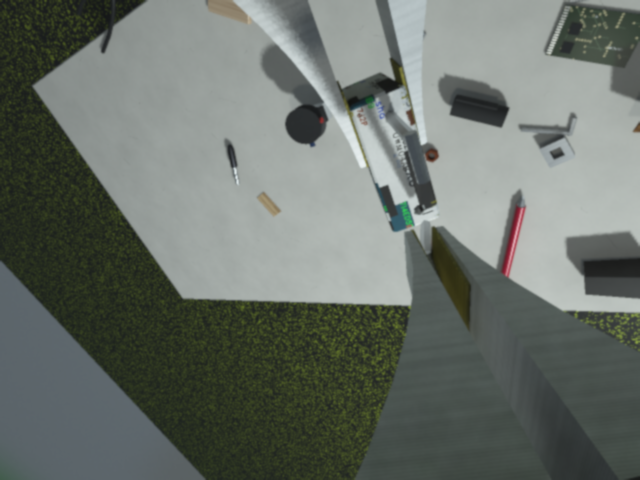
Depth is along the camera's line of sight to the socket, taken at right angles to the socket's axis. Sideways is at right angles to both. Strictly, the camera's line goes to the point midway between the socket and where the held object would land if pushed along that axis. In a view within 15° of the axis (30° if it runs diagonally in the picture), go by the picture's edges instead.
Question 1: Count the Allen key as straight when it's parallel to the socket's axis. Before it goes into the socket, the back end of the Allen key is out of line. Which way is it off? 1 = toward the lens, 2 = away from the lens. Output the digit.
1
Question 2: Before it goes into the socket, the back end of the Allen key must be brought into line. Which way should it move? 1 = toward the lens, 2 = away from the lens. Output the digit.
2
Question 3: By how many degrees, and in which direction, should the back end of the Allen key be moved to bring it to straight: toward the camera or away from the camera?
16°, away from the camera
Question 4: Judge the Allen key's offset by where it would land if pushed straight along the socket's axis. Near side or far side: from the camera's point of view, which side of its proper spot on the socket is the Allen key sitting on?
Far side
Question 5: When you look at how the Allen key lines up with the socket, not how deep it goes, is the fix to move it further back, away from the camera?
No
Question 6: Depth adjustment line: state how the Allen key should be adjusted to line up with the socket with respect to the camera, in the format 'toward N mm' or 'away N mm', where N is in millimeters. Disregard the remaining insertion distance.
toward 3.0 mm
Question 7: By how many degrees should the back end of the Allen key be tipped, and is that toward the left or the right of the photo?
7°, toward the right.
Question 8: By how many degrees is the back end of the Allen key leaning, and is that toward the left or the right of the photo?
7°, toward the left.
